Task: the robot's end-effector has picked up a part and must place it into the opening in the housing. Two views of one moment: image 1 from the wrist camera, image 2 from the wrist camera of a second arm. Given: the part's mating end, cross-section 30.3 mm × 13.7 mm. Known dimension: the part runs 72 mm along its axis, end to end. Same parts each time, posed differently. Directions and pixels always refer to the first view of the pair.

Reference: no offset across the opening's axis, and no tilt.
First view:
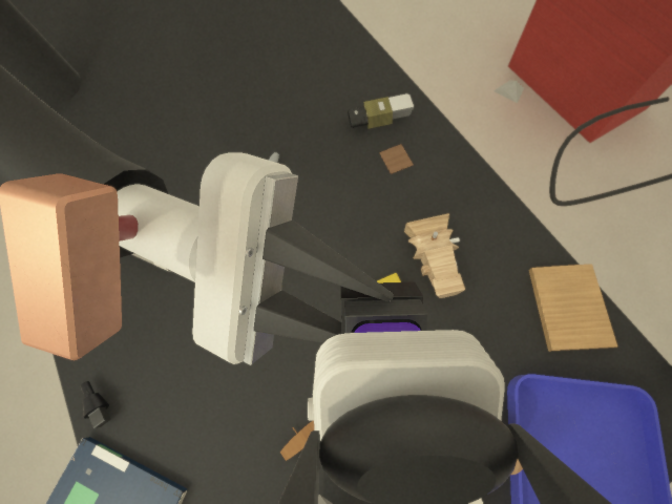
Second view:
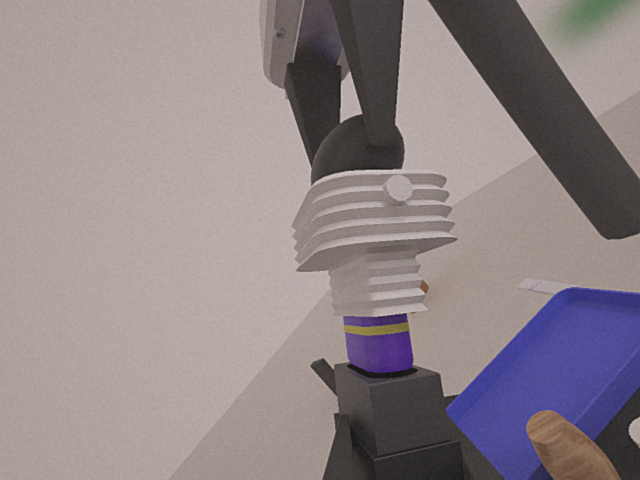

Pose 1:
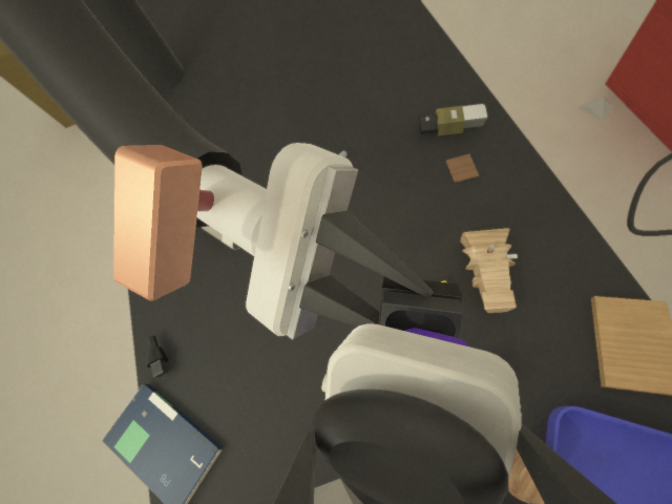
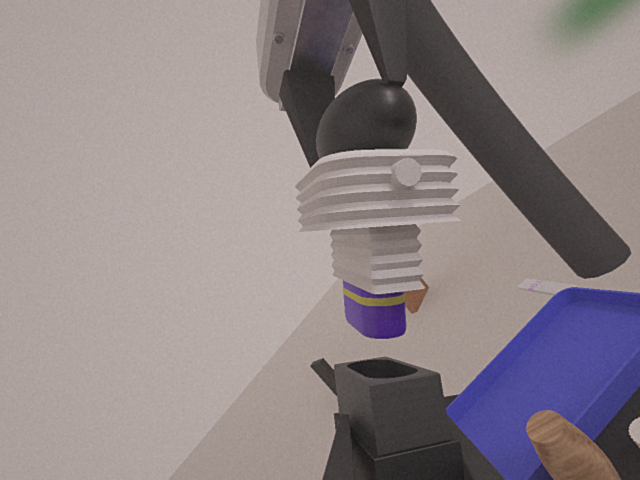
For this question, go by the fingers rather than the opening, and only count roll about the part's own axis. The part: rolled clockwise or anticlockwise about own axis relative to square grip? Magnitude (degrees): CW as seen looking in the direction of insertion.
6° clockwise
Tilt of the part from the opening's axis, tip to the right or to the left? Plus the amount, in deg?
12° right
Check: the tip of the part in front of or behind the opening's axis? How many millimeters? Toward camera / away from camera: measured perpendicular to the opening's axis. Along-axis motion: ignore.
3.6 mm behind
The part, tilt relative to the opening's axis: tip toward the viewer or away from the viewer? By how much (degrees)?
3° away
